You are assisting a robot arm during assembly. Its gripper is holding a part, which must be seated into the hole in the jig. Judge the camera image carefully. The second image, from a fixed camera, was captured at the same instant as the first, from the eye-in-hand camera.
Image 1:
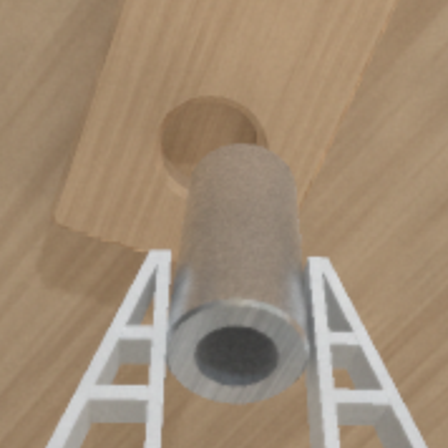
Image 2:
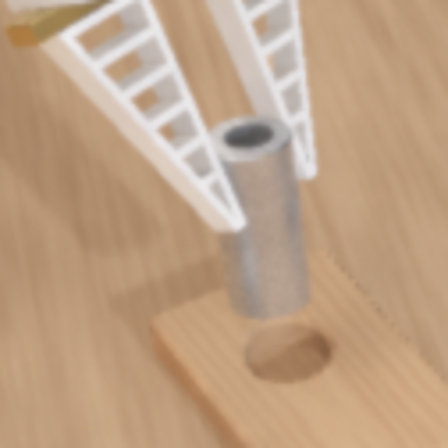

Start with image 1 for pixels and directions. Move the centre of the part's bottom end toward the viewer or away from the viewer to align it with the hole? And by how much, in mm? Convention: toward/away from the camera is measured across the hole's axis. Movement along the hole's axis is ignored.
toward, 0.9 mm
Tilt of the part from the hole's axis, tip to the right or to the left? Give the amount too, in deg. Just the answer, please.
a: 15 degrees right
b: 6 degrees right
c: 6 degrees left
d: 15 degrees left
b
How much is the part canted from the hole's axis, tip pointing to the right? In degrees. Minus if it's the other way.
+6
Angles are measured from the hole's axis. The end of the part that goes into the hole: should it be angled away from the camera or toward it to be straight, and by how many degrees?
Away from the camera, 9°
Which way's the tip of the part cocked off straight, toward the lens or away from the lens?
Toward
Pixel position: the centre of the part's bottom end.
(242, 191)
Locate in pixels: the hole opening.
(210, 152)
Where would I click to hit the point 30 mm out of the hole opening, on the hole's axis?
(214, 197)
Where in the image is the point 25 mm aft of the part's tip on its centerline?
(240, 257)
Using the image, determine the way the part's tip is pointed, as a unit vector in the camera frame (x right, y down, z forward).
[-0.01, -0.56, 0.83]
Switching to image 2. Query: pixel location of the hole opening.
(287, 347)
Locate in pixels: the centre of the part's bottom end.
(269, 295)
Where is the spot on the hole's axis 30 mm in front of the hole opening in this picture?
(283, 273)
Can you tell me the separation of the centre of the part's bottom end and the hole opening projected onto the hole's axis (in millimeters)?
26.0 mm
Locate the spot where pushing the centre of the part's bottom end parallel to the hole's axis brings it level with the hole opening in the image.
(273, 360)
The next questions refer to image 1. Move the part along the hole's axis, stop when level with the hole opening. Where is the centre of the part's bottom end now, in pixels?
(236, 152)
